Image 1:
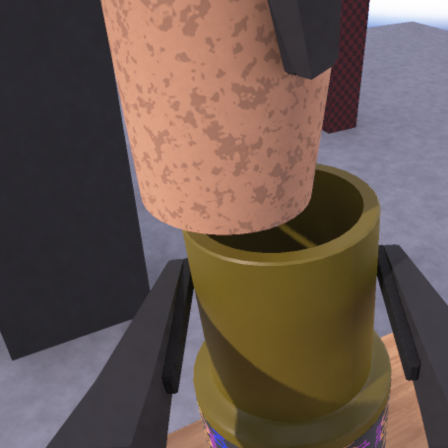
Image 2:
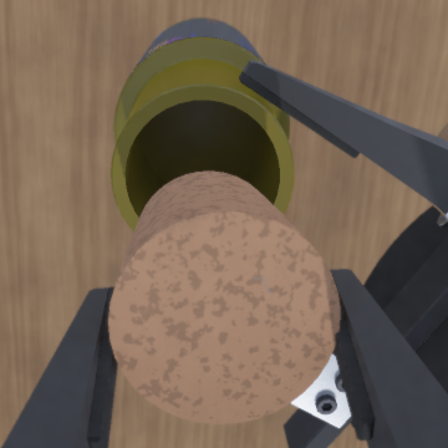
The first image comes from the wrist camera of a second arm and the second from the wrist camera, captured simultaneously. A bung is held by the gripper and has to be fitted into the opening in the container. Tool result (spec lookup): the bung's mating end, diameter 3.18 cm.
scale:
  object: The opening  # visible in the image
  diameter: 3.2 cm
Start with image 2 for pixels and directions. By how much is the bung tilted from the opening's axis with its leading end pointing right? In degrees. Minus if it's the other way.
-3
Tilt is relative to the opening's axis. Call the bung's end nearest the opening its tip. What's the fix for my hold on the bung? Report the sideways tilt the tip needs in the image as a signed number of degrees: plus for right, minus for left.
3°
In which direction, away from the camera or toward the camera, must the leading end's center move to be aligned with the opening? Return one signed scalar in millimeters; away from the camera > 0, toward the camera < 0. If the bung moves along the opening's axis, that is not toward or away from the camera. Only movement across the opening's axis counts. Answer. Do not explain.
-11.0
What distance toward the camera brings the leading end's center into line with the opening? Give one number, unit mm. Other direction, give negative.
+11.0
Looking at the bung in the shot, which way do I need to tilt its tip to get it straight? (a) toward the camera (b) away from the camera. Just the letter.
a
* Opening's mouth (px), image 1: (279, 204)
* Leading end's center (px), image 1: (227, 188)
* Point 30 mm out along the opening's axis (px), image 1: (266, 40)
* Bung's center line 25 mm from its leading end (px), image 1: (223, 35)
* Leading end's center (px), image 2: (207, 242)
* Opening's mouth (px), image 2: (202, 178)
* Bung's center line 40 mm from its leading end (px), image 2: (225, 324)
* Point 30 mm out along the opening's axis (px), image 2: (203, 231)
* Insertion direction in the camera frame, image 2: [0.00, -0.43, 0.90]
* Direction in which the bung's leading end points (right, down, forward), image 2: [-0.05, -0.35, 0.94]
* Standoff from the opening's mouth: 7.8 mm
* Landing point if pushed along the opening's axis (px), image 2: (206, 228)
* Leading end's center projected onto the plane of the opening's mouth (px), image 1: (232, 226)
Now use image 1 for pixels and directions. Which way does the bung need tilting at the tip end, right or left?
Right
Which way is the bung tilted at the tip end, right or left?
Left
